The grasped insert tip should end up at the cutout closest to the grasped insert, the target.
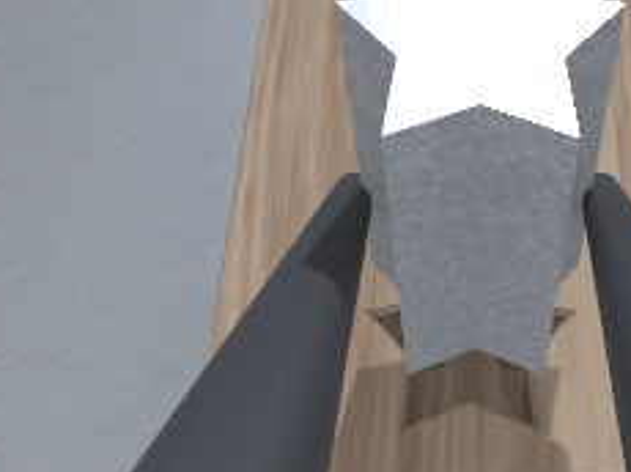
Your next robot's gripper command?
Shift the grasped insert 0.0009 m left and 0.0021 m towards the camera. Then slide it straight in.
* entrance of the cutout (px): (470, 343)
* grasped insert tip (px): (475, 293)
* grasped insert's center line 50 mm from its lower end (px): (479, 92)
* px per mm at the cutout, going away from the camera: 5.2
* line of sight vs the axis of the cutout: 26°
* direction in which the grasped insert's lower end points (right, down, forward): [-0.01, 0.56, 0.83]
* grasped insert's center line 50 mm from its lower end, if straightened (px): (476, 93)
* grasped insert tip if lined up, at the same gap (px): (470, 304)
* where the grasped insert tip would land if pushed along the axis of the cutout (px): (475, 332)
